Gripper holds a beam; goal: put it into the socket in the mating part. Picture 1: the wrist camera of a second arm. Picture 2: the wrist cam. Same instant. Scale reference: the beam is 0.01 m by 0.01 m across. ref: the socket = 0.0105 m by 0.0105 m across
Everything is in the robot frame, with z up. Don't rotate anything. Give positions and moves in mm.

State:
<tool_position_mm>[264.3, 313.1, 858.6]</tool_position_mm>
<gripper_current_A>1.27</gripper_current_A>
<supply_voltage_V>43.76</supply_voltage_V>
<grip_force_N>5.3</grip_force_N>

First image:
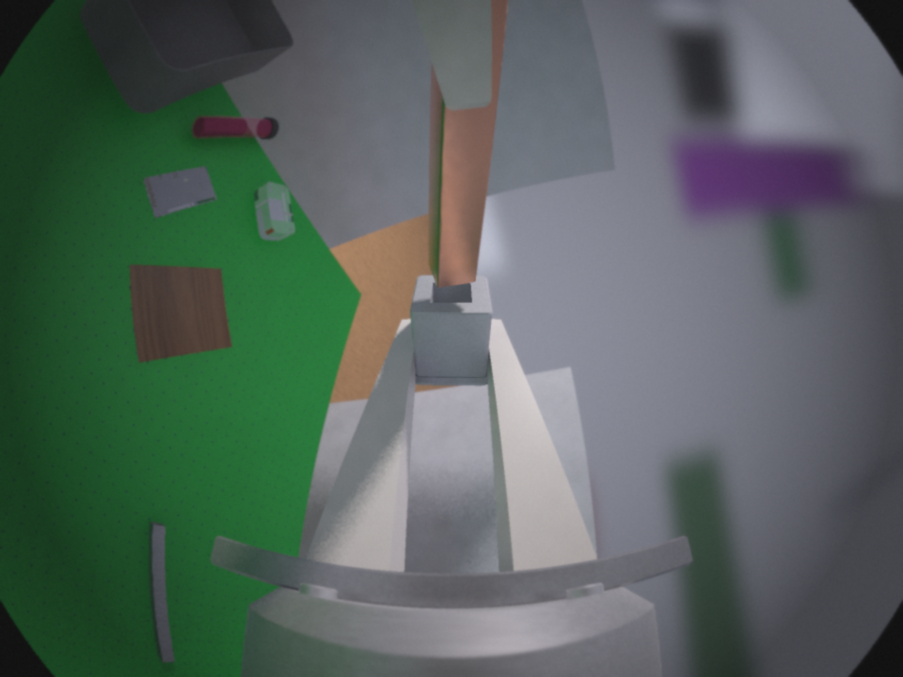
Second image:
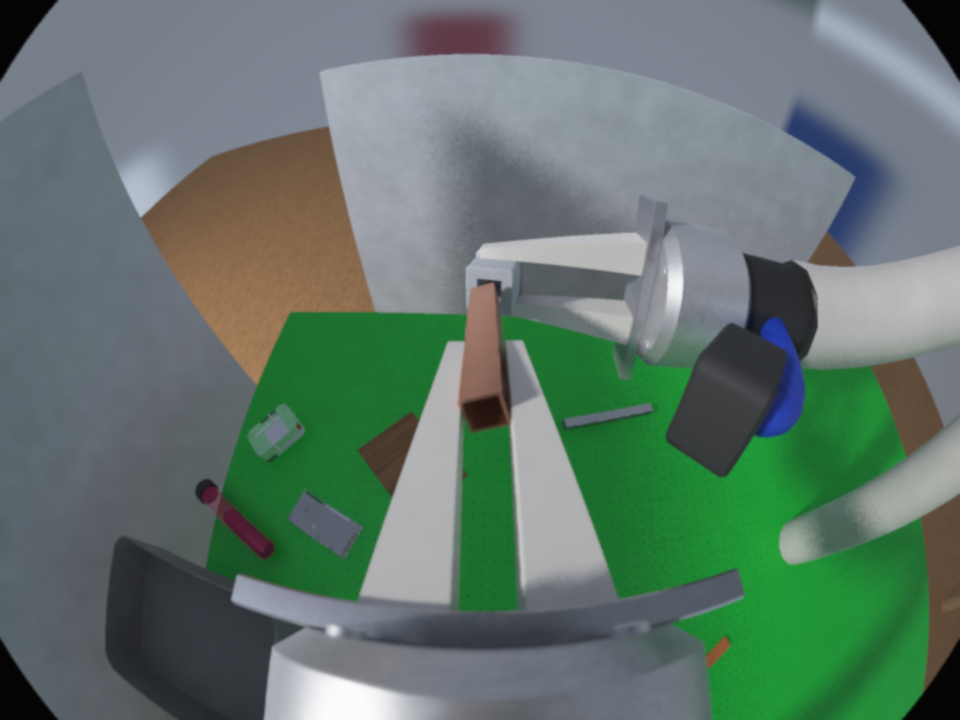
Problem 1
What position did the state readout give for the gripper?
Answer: [264.3, 313.1, 858.6]
